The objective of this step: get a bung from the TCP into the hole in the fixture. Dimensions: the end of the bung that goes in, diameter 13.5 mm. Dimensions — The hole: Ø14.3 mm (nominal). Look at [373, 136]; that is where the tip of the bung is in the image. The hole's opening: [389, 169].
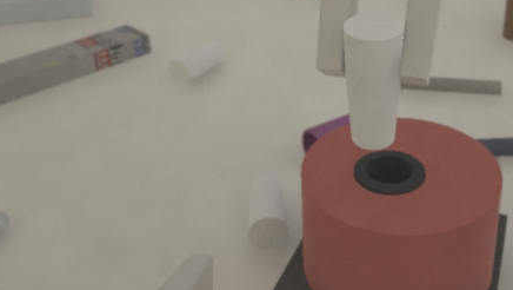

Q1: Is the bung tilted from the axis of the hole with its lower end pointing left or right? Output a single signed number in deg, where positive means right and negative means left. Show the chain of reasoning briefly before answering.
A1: Lower end at [373, 136]
30 mm back along its center line: [373, 35]
If it were straight, that would be at [375, 29]
The difference has a component of 1.9 px left
At about 4.17 px/mm, that's 1.9 / 4.17 = 0.5 mm
Its back end leans asin(0.5 / 30) = 1° that way, so its lower end points right
So: +1
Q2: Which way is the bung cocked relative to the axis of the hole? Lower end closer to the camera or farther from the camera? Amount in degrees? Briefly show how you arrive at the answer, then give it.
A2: Lower end at [373, 136]
30 mm back along its center line: [373, 35]
If it were straight, that would be at [375, 29]
The difference has a component of 4.7 px closer to the camera
At about 1.6 px/mm, that's 4.7 / 1.6 = 2.9 mm
Its back end leans asin(2.9 / 30) = 6° that way, so its lower end points farther from the camera
So: Farther, 6°
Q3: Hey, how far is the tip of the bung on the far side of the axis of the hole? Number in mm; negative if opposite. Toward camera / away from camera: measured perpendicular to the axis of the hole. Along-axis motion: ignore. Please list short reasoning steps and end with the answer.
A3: Lower end at [373, 136], hole at [389, 169]
Gap along the axis ≈ 22.2 mm
Pushed straight in, it lands at [371, 206]
Its miss has a component of 37.5 px closer to the camera
Scale that way ≈ 2.11 px/mm
Offset = 37.5 / 2.11 = 17.8 mm
So: -17.8
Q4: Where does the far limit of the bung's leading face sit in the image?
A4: [373, 124]
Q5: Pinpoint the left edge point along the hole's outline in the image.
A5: [365, 168]
